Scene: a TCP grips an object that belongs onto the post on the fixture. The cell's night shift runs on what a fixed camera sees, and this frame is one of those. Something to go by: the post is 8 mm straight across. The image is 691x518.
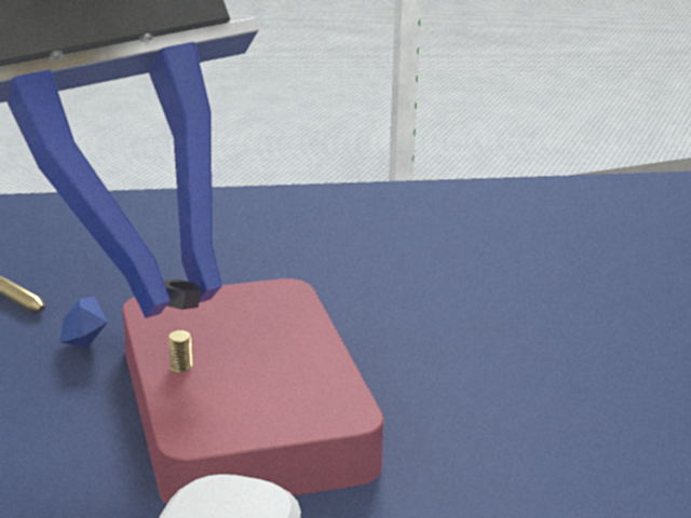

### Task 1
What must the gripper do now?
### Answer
Swing the object's back end 10.1 deg left and 10.1 deg to the near side, pivoting on its leading end. Shift the object 0.7 mm to the far side. Then guide it straight on.
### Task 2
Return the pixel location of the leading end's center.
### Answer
(178, 303)
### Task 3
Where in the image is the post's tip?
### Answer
(179, 335)
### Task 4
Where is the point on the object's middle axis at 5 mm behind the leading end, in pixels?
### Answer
(180, 290)
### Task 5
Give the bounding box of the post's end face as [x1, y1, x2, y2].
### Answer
[168, 330, 190, 340]
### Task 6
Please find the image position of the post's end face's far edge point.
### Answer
(179, 330)
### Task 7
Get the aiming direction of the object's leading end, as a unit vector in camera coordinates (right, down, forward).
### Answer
[-0.17, 0.95, 0.25]
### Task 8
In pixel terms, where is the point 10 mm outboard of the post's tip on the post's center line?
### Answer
(178, 311)
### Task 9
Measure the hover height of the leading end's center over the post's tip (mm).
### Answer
13.5 mm
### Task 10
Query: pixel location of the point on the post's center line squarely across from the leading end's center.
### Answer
(178, 302)
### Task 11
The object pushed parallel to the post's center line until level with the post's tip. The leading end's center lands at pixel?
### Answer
(180, 336)
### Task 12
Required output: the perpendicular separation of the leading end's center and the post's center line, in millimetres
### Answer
0.8 mm
